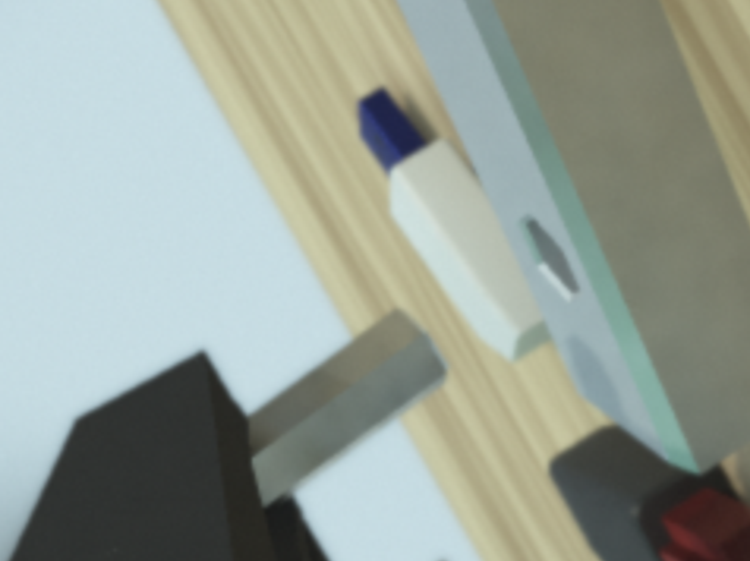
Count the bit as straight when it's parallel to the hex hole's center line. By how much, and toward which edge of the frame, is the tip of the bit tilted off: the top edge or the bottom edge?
4° toward the top edge
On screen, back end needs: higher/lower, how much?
Higher, 4°
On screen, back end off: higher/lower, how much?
Lower, 4°
